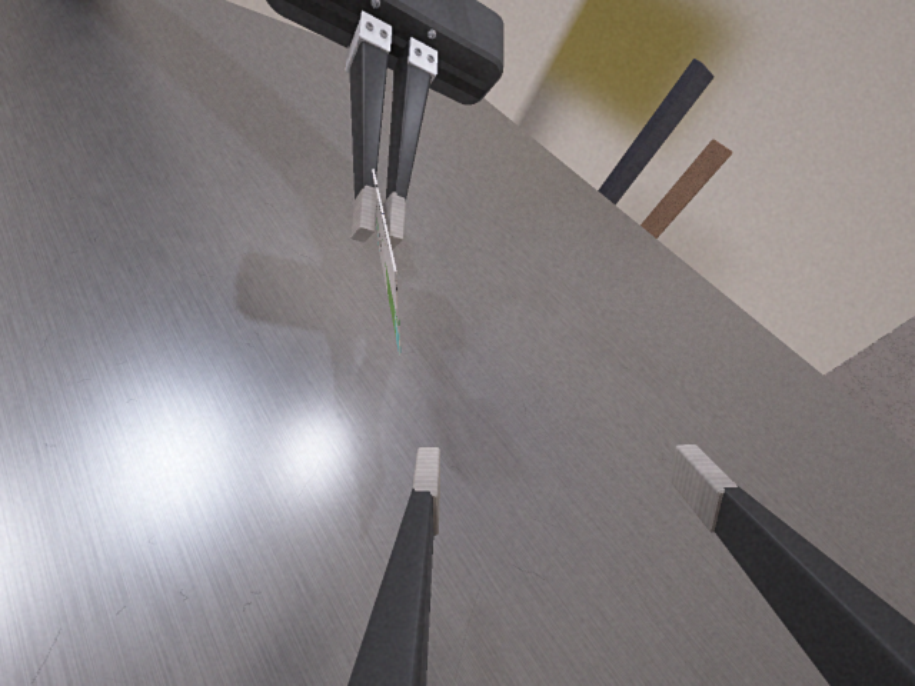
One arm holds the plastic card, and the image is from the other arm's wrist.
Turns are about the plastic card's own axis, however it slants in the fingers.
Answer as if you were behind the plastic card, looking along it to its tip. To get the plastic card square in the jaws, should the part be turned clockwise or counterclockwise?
Counterclockwise
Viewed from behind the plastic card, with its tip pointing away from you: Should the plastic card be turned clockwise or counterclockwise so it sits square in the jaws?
Counterclockwise
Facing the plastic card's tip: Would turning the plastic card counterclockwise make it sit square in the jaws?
No
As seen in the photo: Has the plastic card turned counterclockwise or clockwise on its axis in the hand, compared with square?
Counterclockwise
